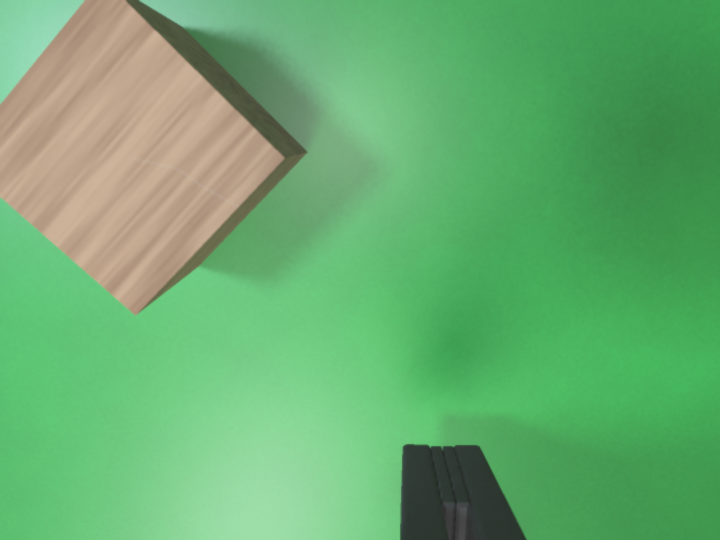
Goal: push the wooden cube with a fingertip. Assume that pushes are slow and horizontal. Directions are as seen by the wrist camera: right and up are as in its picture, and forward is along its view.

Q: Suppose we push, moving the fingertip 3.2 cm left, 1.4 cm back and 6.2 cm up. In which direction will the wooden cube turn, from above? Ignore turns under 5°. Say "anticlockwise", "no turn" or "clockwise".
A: anticlockwise
